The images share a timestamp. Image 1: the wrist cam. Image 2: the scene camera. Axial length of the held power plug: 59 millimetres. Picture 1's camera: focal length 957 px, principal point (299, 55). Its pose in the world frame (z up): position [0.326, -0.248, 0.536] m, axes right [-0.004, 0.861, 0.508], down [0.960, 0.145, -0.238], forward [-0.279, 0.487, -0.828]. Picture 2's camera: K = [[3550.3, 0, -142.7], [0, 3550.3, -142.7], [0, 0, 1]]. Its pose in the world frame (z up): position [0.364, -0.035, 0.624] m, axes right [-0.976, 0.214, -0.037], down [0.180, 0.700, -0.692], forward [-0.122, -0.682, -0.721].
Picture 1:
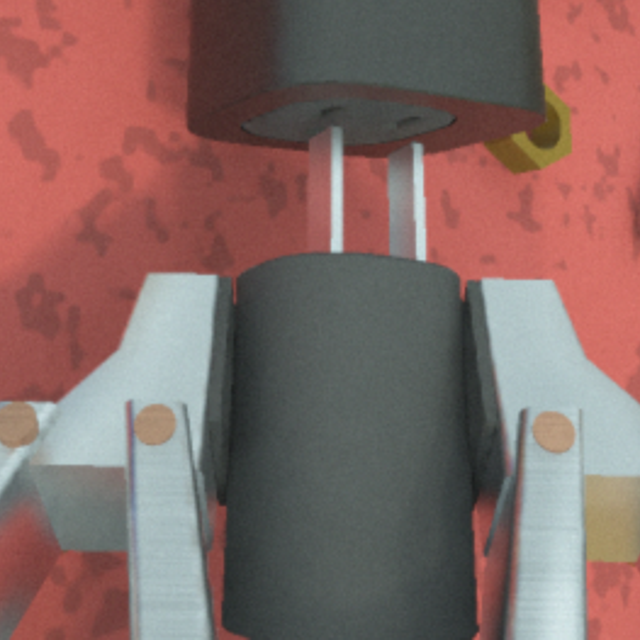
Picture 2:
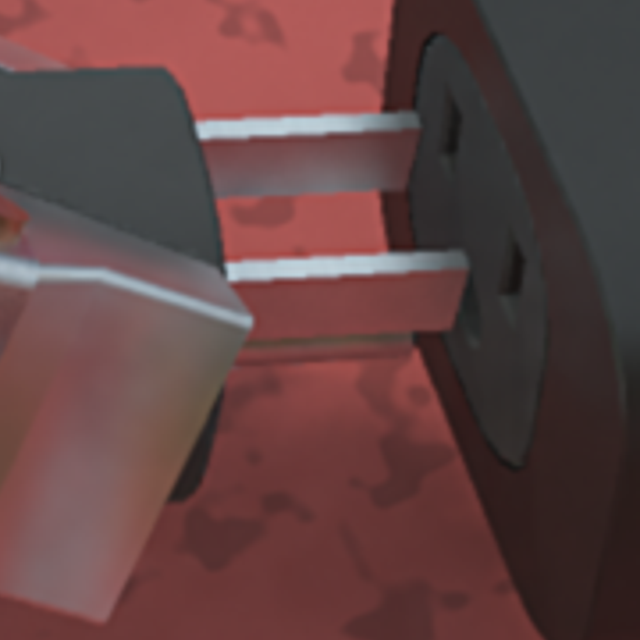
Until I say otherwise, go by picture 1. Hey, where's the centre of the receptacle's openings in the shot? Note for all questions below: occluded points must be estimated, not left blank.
(346, 124)
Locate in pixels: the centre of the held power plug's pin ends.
(346, 150)
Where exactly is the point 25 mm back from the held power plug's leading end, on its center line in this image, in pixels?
(347, 332)
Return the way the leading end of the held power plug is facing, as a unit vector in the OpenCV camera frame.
[0.02, -0.91, 0.42]
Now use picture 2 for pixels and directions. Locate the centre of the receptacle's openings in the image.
(473, 252)
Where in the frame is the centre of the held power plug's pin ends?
(425, 268)
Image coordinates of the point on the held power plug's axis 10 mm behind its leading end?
(285, 275)
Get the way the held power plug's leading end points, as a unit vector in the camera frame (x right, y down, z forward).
[0.99, -0.03, 0.15]
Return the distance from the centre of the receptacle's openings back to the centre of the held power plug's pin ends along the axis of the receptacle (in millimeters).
3.6 mm
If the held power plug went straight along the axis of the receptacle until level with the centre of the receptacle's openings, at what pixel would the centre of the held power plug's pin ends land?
(474, 258)
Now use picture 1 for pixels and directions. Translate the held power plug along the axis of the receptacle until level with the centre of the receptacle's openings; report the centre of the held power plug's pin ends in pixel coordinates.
(346, 125)
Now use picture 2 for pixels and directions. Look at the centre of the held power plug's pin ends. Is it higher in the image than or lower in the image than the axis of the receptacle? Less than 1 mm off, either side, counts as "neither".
neither
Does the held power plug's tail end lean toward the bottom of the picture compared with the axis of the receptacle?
No
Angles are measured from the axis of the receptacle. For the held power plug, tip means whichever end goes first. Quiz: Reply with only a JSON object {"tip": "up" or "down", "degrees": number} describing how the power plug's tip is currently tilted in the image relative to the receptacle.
{"tip": "down", "degrees": 8}
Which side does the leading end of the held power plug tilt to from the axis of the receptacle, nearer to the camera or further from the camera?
Further
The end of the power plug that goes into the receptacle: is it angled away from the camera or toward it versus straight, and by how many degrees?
Away from the camera, 3°
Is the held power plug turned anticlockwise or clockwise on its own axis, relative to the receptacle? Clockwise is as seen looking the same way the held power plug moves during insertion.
Anticlockwise
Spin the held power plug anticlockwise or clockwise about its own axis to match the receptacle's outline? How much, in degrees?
Clockwise, 3°
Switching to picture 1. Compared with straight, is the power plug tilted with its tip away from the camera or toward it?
It's tilted with its tip away from the camera.
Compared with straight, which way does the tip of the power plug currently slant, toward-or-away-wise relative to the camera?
Away from the camera
